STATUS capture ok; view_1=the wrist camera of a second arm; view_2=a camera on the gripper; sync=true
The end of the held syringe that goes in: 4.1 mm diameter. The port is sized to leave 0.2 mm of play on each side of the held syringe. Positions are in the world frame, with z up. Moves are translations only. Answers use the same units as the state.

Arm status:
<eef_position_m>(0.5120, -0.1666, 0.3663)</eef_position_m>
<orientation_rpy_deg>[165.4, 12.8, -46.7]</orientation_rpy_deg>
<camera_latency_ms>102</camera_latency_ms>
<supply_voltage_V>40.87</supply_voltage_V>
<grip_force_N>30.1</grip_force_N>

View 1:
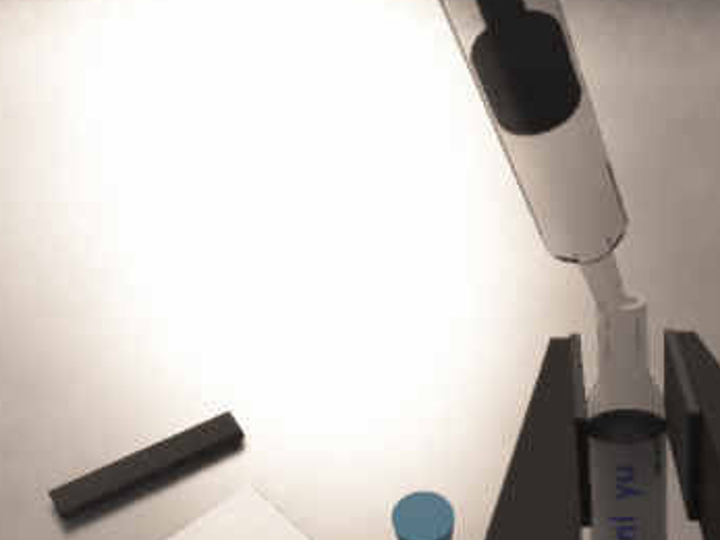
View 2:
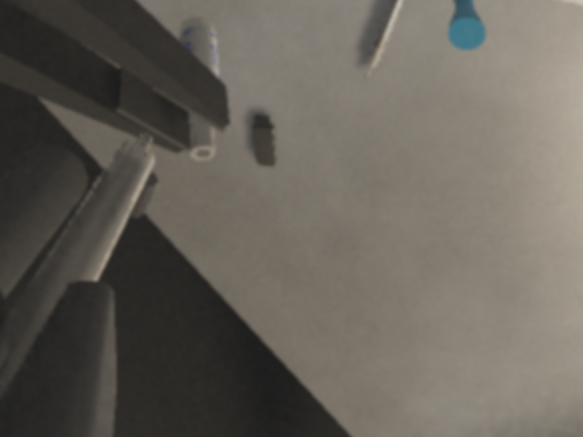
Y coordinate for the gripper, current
-0.1666 m

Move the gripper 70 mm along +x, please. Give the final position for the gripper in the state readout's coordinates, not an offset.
(0.5820, -0.1666, 0.3663)
